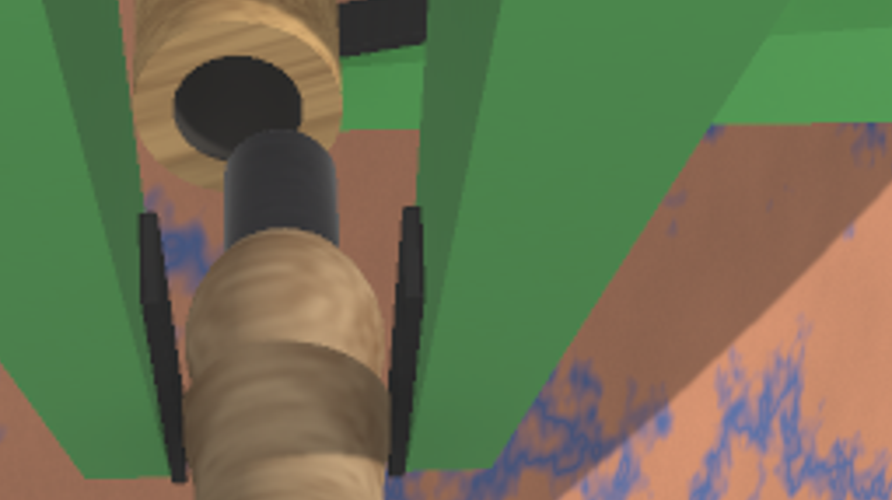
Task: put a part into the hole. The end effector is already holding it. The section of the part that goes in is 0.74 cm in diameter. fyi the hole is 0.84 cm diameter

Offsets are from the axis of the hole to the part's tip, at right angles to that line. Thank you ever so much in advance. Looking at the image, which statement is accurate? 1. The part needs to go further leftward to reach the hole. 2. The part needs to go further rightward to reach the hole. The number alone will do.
1
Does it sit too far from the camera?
Yes.
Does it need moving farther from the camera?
No.
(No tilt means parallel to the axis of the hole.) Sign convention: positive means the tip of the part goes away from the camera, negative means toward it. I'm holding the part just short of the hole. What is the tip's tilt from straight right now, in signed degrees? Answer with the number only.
2
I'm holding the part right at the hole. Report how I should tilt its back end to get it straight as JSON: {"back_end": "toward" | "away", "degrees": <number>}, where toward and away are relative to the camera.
{"back_end": "away", "degrees": 2}
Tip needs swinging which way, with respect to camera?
Toward the camera.
